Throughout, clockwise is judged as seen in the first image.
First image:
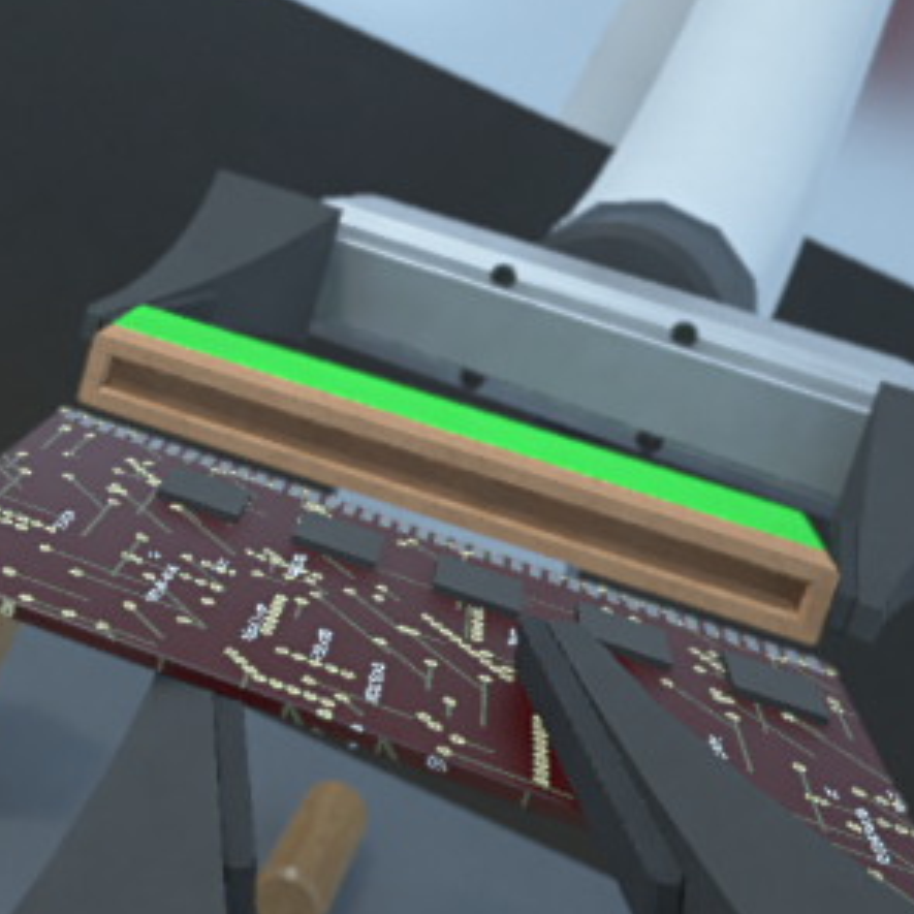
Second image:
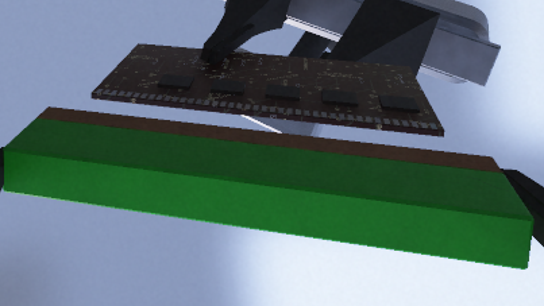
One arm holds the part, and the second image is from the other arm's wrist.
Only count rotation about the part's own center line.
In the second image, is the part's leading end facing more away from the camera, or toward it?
toward
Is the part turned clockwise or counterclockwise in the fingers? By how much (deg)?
clockwise, 14°
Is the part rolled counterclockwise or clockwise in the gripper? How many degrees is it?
clockwise, 14°
